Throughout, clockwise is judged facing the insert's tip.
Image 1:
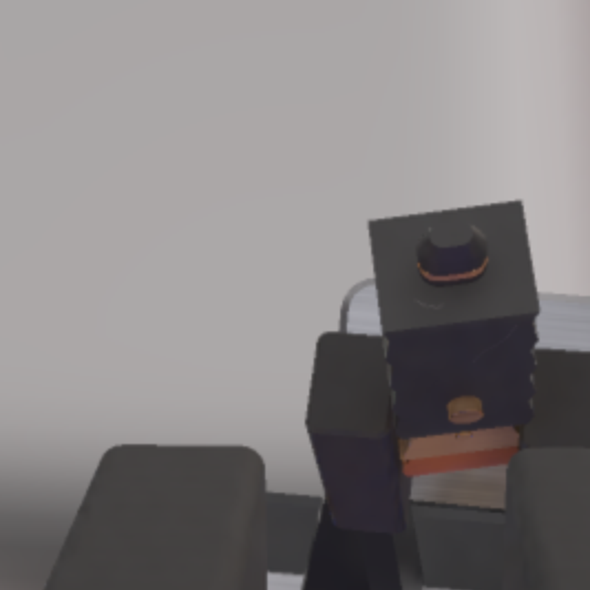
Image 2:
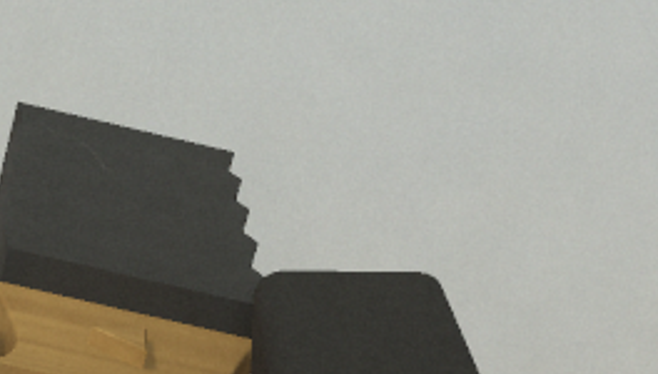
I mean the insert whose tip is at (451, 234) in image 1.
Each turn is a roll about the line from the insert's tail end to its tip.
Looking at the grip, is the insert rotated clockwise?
no

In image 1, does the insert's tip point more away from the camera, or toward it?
toward
